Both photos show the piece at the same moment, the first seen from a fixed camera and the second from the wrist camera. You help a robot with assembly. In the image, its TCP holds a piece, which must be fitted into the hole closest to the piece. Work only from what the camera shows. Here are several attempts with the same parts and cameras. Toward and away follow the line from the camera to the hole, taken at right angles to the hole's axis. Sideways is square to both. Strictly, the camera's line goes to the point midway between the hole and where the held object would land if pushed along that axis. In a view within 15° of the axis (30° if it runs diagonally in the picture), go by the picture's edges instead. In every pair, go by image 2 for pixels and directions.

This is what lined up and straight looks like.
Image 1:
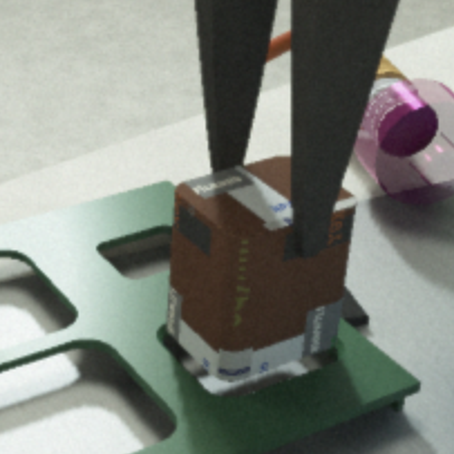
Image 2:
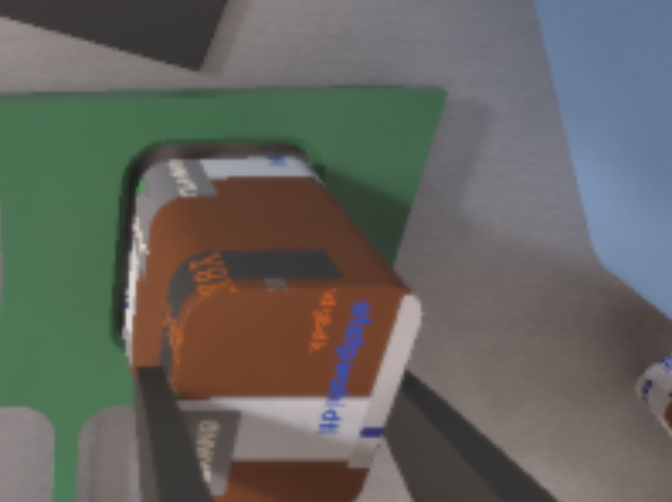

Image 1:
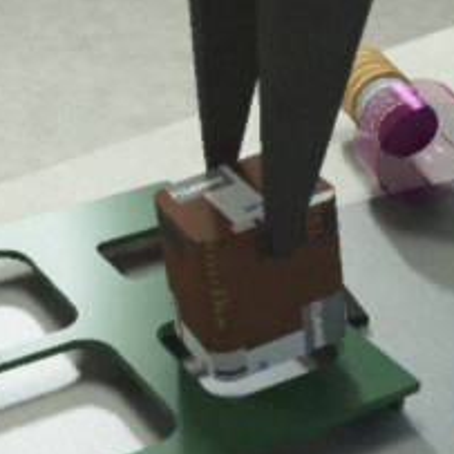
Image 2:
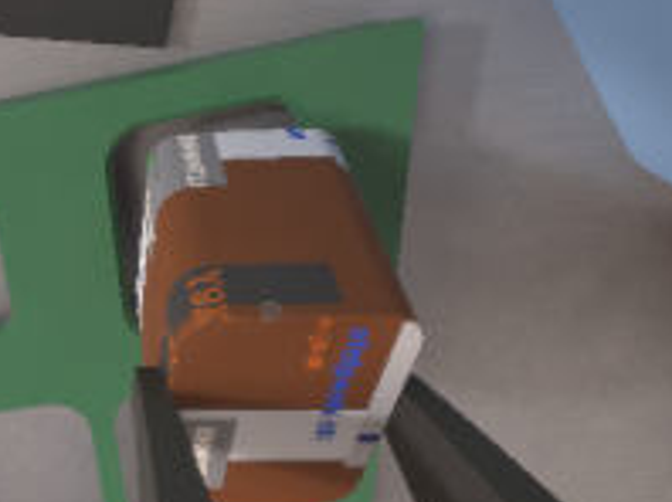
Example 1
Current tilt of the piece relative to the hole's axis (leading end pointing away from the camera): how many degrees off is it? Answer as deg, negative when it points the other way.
-8
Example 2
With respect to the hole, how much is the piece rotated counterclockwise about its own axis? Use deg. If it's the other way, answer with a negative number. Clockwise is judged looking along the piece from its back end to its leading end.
-8
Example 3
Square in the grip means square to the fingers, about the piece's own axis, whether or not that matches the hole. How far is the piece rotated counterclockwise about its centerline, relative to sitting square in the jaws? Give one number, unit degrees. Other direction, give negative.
3

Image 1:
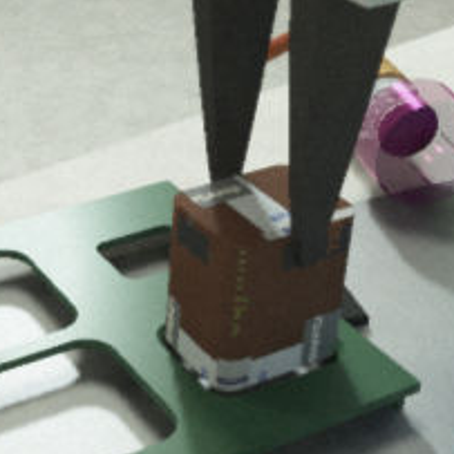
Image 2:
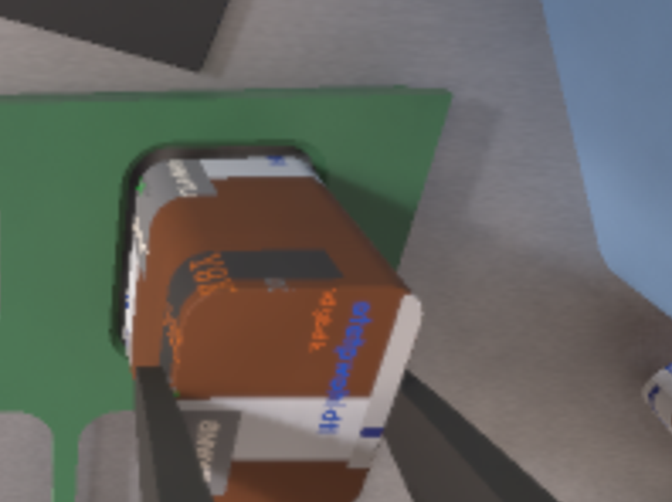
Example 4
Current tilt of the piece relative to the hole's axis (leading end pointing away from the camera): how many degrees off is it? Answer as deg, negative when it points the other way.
0
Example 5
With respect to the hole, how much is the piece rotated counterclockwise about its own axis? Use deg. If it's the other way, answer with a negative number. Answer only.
0
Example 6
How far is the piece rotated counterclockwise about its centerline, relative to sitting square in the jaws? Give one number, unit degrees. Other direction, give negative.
0

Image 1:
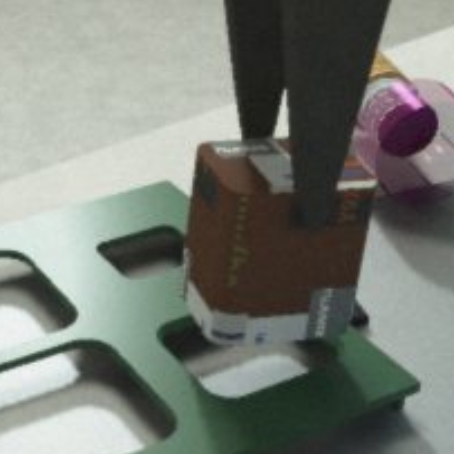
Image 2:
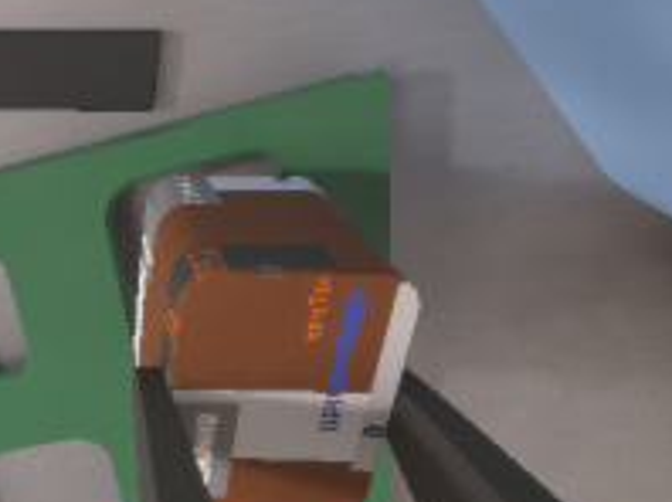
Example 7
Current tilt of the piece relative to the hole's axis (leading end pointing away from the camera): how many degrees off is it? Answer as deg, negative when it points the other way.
4
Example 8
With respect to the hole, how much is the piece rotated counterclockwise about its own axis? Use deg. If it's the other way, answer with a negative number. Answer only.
-15
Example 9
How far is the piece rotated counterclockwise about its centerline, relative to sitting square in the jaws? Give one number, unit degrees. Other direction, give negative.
0
